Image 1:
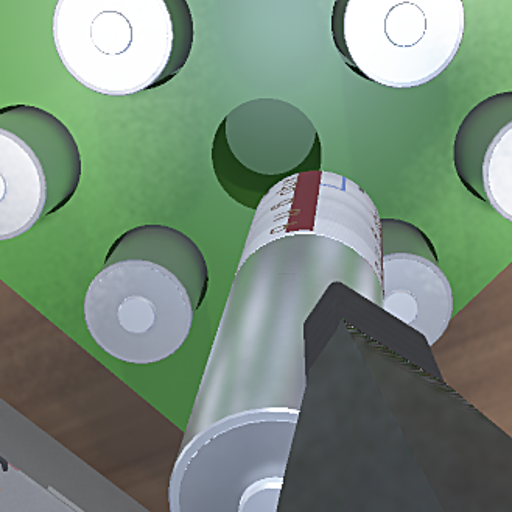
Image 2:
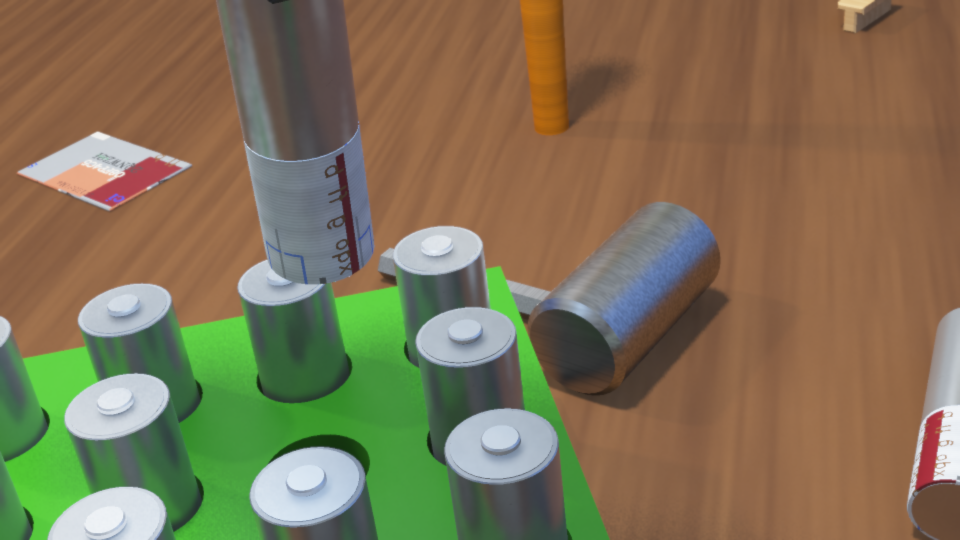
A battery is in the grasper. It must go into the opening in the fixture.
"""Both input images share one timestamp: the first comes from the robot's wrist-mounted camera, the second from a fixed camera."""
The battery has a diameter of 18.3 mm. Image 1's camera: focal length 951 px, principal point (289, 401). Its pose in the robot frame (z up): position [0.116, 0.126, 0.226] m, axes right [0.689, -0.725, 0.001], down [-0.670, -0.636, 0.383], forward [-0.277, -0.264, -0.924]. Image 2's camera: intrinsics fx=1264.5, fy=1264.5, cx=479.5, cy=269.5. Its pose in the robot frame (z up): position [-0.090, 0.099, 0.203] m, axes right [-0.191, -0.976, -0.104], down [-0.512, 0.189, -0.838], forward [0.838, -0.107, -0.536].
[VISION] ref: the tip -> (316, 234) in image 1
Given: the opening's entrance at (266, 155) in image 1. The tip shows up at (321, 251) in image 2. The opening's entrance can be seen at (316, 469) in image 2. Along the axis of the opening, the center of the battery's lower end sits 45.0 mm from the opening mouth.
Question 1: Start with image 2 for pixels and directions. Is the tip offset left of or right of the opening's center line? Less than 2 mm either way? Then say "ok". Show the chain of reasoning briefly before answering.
Tip at (321, 251), opening at (316, 469)
Gap along the axis ≈ 45.0 mm
Pushed straight in, it lands at (361, 452)
Its miss has a component of 47.6 px right
Scale that way ≈ 5.36 px/mm
Offset = 47.6 / 5.36 = 8.9 mm
Final answer: Right
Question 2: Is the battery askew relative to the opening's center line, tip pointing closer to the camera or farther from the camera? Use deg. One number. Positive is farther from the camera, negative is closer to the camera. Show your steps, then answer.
If it were straight, the battery would be seen about 60° from end-on
It's seen about 52° from end-on
Its tail end leans 60 - 52 = 8° closer to the camera, so its tip points farther from the camera
Final answer: +8
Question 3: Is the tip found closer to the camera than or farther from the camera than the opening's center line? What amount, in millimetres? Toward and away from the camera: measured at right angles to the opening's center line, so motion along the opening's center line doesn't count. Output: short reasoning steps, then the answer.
Tip at (321, 251), opening at (316, 469)
Gap along the axis ≈ 45.0 mm
Pushed straight in, it lands at (361, 452)
Its miss has a component of 6.6 px farther from the camera
Scale that way ≈ 3.42 px/mm
Offset = 6.6 / 3.42 = 1.9 mm
Final answer: 1.9 mm farther
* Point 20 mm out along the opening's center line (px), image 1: (264, 173)
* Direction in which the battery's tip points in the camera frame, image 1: [0.07, -0.49, 0.87]
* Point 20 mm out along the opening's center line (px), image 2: (297, 385)
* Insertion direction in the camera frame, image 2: [0.10, 0.84, 0.54]
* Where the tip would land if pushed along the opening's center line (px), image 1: (310, 180)
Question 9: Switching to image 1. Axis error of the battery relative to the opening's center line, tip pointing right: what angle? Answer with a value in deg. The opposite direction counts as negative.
+4
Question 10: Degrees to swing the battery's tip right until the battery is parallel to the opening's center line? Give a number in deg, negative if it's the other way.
-4
